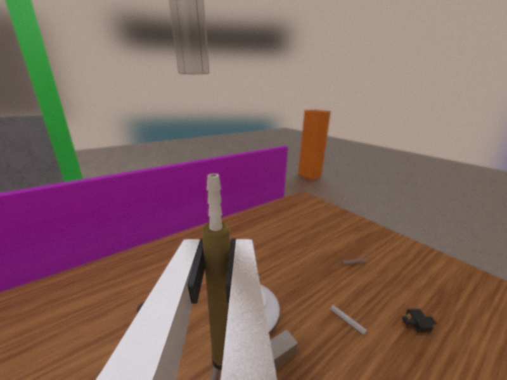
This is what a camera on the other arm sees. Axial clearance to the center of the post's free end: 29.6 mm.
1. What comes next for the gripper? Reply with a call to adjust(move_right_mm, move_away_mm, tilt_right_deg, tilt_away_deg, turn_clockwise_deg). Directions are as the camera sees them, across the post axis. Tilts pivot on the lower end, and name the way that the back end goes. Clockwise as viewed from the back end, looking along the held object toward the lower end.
adjust(3.7, -1.9, 2, 0, 0)
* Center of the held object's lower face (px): (194, 73)
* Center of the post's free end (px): (213, 175)
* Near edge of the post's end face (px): (213, 177)
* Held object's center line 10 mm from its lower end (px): (189, 31)
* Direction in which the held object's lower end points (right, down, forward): [0.02, 0.92, 0.40]
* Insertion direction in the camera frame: [-0.02, 0.92, 0.40]
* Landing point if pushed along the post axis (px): (201, 174)
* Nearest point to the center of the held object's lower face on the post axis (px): (207, 73)
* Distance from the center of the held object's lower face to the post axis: 4.2 mm
